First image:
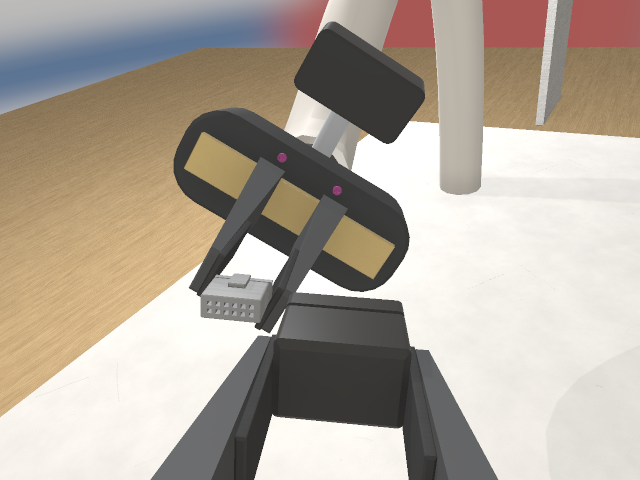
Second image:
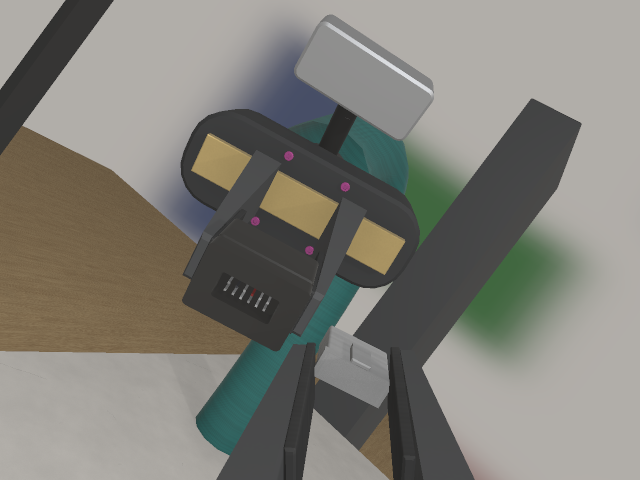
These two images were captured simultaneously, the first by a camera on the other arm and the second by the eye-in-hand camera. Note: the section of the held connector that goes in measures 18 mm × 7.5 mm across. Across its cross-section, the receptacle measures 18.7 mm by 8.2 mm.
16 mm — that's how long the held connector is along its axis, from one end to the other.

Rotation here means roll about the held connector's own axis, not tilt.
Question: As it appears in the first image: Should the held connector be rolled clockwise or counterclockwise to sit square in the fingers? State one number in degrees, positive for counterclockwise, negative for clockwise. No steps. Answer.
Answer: -26
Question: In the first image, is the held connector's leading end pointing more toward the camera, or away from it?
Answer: toward
